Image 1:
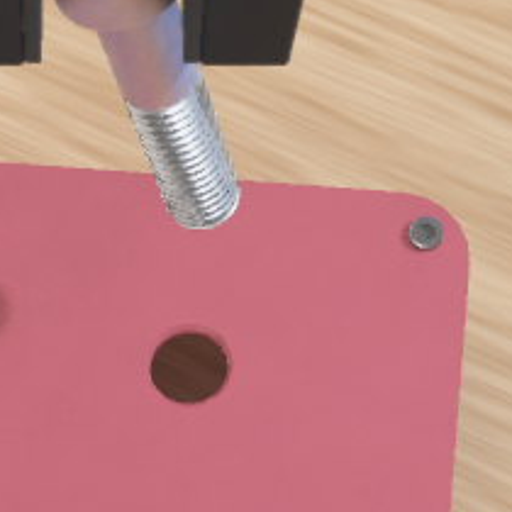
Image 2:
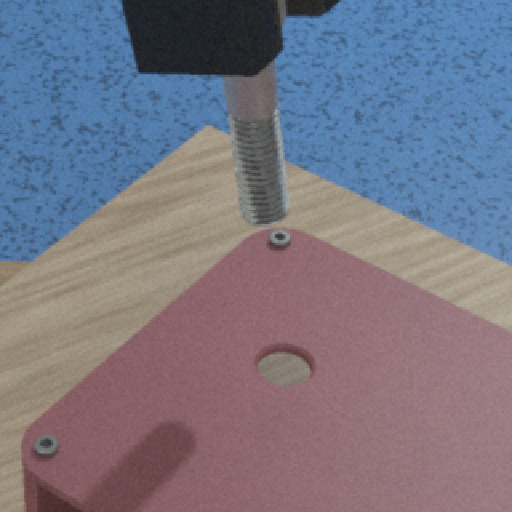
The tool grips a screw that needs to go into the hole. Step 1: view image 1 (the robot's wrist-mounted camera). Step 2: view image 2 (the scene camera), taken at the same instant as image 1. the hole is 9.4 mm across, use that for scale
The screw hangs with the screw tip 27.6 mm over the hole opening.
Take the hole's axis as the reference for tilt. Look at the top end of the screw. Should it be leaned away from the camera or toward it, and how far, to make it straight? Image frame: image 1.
Toward the camera, 8 degrees
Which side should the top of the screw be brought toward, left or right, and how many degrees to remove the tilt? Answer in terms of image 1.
Right, 9°
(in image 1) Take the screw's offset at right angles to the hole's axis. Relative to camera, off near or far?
Far
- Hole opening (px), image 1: [188, 364]
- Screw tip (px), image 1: [204, 199]
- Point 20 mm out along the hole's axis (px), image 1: [180, 300]
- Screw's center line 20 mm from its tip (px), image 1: [163, 87]
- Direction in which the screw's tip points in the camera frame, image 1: [0.25, 0.37, 0.89]
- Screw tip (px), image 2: [265, 211]
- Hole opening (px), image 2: [285, 364]
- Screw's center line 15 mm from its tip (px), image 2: [256, 139]
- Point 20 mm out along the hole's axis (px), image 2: [297, 275]
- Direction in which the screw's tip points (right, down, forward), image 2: [0.18, 0.60, 0.78]
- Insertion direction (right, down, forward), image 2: [-0.01, 0.67, 0.75]
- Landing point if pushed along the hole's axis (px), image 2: [250, 336]
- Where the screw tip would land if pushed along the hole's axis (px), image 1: [212, 300]
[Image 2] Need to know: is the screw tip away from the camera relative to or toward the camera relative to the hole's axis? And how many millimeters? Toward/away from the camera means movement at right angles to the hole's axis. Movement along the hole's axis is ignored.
6 mm away
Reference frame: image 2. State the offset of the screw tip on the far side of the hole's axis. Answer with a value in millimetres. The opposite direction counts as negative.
6
